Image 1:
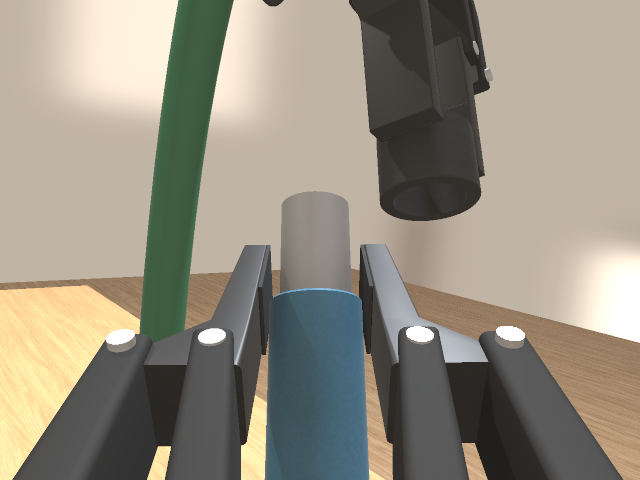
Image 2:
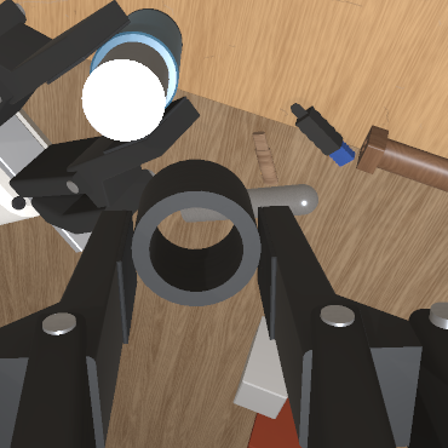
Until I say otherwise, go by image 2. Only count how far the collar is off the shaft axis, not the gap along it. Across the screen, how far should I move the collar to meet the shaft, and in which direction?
19 mm to the left

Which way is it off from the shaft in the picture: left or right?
Right

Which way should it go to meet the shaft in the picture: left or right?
Left

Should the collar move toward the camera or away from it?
toward

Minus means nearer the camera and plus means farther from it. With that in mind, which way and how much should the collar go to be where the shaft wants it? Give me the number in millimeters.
-23 mm
